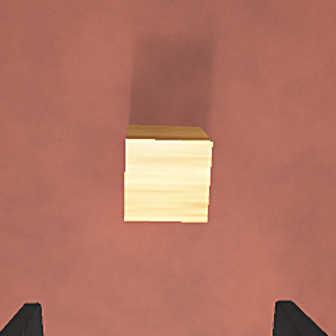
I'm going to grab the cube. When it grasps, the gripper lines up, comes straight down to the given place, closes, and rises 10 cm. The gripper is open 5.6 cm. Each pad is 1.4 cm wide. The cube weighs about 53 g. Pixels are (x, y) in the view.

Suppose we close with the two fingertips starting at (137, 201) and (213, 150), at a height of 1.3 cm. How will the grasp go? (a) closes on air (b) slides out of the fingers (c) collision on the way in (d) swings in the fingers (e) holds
c
